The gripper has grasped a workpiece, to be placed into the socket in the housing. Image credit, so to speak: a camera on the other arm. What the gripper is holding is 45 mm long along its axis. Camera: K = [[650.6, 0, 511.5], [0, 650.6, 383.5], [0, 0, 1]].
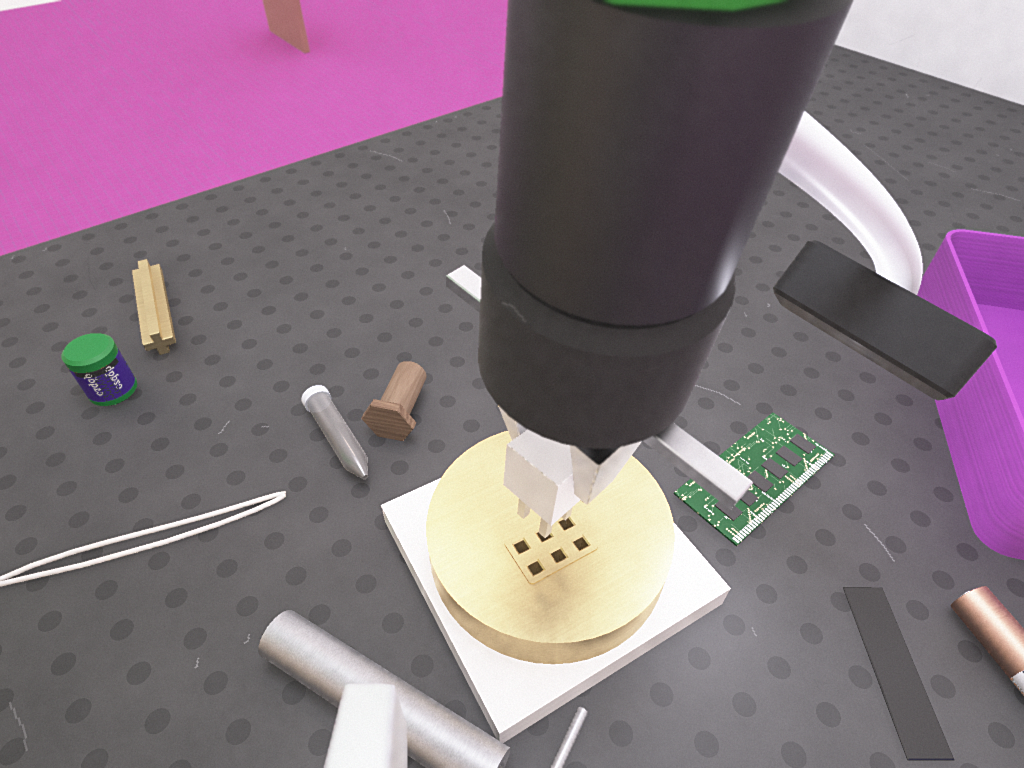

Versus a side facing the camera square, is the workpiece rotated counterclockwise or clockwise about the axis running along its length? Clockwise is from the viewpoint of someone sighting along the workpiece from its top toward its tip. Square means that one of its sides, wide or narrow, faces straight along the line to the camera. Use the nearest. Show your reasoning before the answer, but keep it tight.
Across its tip, its midline runs from (540, 494) to (567, 517)
Square to the camera, that would run from (535, 502) to (572, 509)
So it's rolled about 33° clockwise
Answer: clockwise
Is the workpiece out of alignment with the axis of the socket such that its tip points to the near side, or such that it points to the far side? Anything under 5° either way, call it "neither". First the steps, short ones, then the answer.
If it were straight, the workpiece would be seen about 34° from end-on
It's seen about 34° from end-on
Its top leans 34 - 34 = 0°
Answer: neither
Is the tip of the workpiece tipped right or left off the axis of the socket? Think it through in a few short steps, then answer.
Tip at (553, 505)
30 mm back along its center line: (562, 461)
If it were straight, that would be at (558, 461)
The difference has a component of 3.9 px right
At about 2.64 px/mm, that's 3.9 / 2.64 = 1.5 mm
Its top leans asin(1.5 / 30) = 3° that way, so its tip points left
Answer: left
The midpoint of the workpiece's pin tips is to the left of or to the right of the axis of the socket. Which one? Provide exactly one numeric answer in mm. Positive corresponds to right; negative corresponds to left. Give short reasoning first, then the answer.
Tip at (553, 505), socket at (551, 544)
Gap along the axis ≈ 31.3 mm
Pushed straight in, it lands at (549, 544)
Its miss has a component of 1.2 px left
Scale that way ≈ 2.24 px/mm
Offset = 1.2 / 2.24 = 0.5 mm
Answer: -0.5
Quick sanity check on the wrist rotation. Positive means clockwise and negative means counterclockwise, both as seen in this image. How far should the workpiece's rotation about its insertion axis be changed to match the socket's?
15°
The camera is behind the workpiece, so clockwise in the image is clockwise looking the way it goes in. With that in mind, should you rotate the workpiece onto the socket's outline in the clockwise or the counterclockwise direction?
Rotate it in the clockwise direction.
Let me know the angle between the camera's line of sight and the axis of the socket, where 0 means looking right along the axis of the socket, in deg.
30°
